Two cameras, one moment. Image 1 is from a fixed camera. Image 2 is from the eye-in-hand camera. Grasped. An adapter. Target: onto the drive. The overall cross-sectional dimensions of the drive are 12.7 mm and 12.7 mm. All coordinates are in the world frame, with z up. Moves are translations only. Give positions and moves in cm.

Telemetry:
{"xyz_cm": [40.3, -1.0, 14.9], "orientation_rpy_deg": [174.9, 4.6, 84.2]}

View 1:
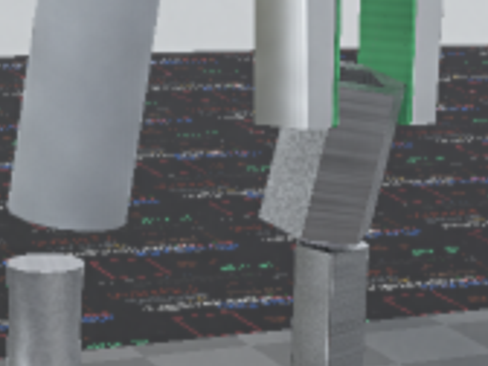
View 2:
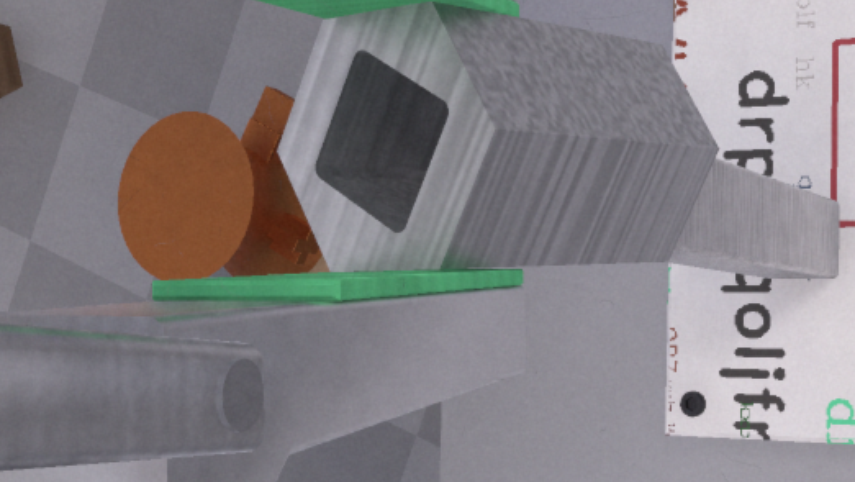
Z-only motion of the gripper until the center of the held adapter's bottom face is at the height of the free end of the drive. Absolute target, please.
[40.3, -1.0, 14.5]

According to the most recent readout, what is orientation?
[174.9, 4.6, 84.2]
